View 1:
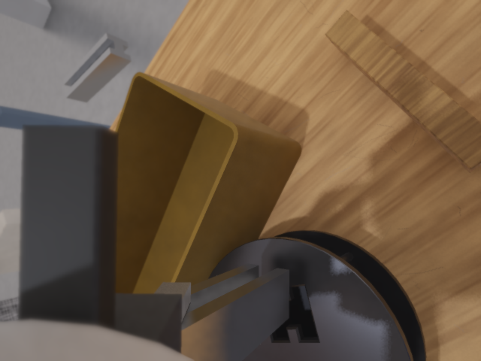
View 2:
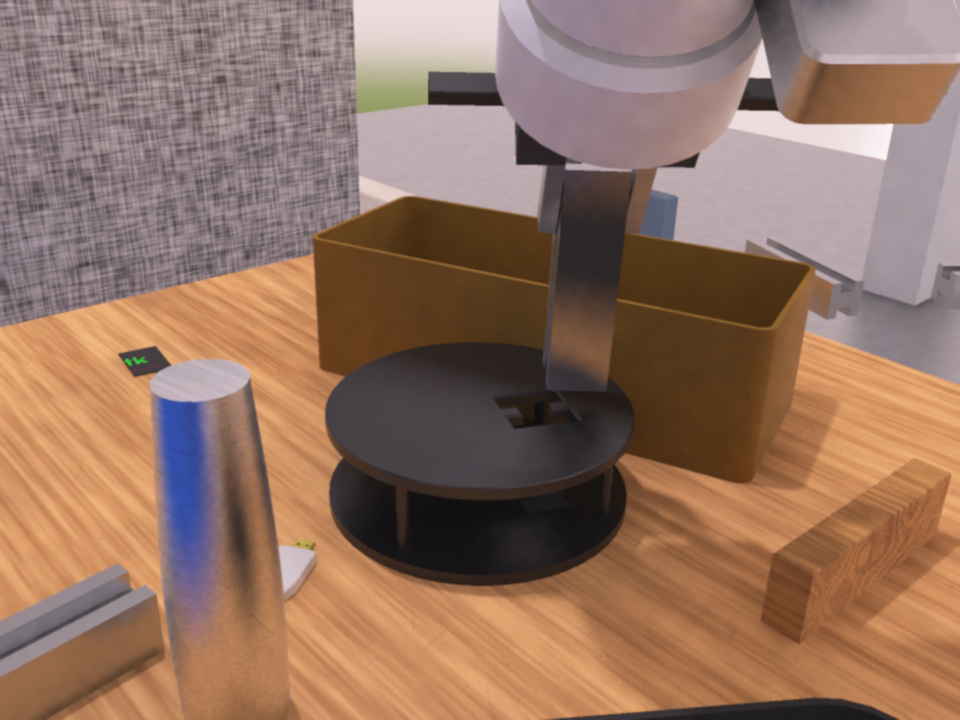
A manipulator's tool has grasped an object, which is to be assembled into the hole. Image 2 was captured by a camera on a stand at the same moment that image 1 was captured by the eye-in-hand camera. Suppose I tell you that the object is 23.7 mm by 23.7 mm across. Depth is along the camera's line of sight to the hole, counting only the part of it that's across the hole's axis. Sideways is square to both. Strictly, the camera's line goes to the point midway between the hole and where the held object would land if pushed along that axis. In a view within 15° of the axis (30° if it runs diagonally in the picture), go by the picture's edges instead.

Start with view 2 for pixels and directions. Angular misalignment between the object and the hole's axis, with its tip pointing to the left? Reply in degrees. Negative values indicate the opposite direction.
1
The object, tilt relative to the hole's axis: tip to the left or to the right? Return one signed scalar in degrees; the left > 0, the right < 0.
1
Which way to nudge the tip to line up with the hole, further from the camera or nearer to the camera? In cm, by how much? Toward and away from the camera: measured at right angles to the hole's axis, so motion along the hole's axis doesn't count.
0.7 cm nearer
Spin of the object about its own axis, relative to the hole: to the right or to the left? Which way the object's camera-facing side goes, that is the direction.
left
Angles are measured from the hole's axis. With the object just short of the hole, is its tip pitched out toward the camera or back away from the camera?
Back away from the camera
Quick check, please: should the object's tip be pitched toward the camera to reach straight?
Yes
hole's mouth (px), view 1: (287, 314)
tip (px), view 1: (267, 289)
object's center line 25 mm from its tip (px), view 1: (243, 304)
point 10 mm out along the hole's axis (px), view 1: (279, 320)
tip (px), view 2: (573, 375)
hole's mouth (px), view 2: (536, 407)
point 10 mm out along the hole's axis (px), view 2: (537, 386)
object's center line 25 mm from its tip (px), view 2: (579, 321)
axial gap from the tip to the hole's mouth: 1.2 cm
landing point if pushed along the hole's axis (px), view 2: (571, 402)
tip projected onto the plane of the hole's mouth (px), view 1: (278, 283)
